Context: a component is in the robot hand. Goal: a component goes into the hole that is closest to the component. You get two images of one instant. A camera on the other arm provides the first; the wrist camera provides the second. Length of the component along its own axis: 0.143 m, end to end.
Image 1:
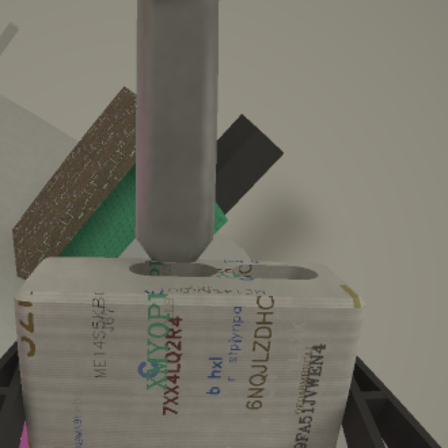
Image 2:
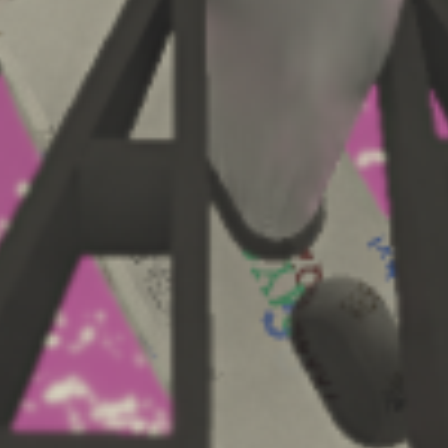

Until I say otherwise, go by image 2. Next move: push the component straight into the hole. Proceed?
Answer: Yes. It's lined up and straight, so slide it straight in.
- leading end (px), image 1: [173, 259]
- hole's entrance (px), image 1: [173, 269]
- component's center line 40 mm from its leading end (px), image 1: [177, 33]
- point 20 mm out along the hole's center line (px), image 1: [176, 158]
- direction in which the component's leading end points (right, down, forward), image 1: [-0.01, 0.94, 0.33]
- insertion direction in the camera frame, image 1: [-0.01, 0.95, 0.32]
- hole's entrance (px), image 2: [255, 176]
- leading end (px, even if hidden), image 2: [255, 172]
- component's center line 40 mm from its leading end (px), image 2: [280, 53]
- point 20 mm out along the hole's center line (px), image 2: [267, 127]
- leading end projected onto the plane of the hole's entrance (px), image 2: [254, 176]
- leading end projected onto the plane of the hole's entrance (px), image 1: [173, 269]
